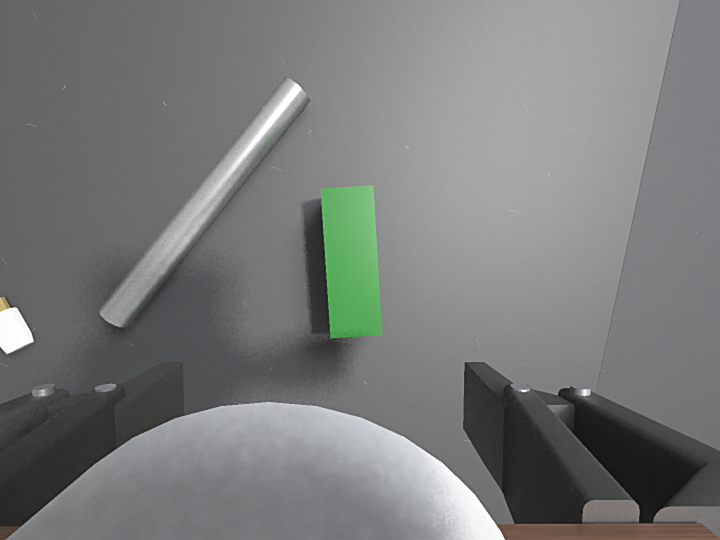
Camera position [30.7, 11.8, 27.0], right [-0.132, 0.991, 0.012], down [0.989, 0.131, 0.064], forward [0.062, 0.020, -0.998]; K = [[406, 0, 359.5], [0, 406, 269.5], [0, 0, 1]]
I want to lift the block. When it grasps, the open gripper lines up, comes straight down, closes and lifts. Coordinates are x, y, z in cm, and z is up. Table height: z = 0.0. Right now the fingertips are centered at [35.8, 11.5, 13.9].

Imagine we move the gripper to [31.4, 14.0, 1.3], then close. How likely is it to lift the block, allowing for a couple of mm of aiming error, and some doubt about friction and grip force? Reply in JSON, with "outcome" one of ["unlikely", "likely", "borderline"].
{"outcome": "likely"}

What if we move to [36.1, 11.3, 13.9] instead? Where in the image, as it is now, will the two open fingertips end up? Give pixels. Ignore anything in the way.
[177, 405] and [456, 404]
